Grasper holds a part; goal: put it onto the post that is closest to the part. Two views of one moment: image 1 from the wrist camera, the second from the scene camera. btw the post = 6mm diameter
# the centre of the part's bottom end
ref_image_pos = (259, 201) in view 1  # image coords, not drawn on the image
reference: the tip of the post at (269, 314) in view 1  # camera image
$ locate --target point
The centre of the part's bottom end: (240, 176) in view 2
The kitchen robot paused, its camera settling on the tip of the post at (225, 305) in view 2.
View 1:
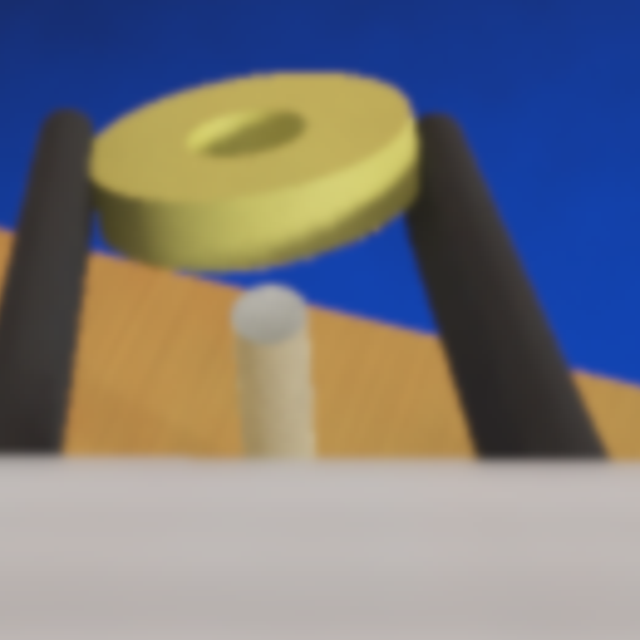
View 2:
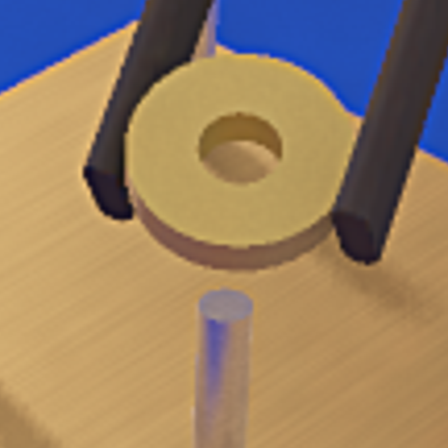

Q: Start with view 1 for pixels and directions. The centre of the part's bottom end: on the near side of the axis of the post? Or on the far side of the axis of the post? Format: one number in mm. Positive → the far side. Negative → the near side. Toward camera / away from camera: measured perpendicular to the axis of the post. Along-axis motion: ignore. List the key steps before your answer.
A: View 1: bottom at (259, 201), post at (269, 314)
View 2: bottom at (240, 176), post at (225, 305)
Let g be the gap along the axis, d the offset away from view 1's camera, and s the offset to the right in view 1
s ≈ -0.2 mm
In view 1 it looks 8.2 mm out along the axis: 0.66 g + 0.75 d = 8.2
In view 2 it looks 13.8 mm out along the axis: 0.81 g - 0.56 d + 0.18 s = 13.8
Solving: g = 15.3 mm, d = -2.5 mm
=> -2.5
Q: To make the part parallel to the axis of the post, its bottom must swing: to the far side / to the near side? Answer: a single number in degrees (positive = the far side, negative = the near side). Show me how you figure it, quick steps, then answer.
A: If it were straight, the part would be seen about 44° from end-on
It's seen about 68° from end-on
Its rear end leans 68 - 44 = 24° to the far side, so its bottom points to the near side
=> 24
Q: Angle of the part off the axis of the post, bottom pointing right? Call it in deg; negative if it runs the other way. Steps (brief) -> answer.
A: Bottom at (259, 201)
10 mm back along its center line: (237, 74)
If it were straight, that would be at (252, 101)
The difference has a component of 13.3 px left
At about 13.98 px/mm, that's 13.3 / 13.98 = 1.0 mm
Its rear end leans asin(1.0 / 10) = 6° that way, so its bottom points right
=> 6
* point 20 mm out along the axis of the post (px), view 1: (256, 131)
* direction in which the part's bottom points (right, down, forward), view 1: [0.17, 0.96, 0.24]
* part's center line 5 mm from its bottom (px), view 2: (240, 150)
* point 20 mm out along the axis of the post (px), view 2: (232, 151)
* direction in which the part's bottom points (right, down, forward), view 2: [-0.05, 0.51, 0.86]
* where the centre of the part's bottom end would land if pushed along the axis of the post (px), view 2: (235, 292)
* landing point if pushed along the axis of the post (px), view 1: (269, 340)
